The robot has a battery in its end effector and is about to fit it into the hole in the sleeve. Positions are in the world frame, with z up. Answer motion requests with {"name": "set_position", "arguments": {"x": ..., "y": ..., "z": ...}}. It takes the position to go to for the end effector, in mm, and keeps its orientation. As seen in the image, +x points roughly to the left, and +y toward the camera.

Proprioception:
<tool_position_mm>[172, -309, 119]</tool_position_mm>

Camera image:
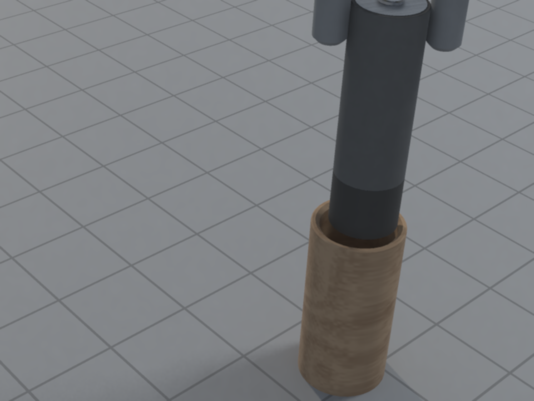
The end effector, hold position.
{"name": "set_position", "arguments": {"x": 172, "y": -309, "z": 119}}
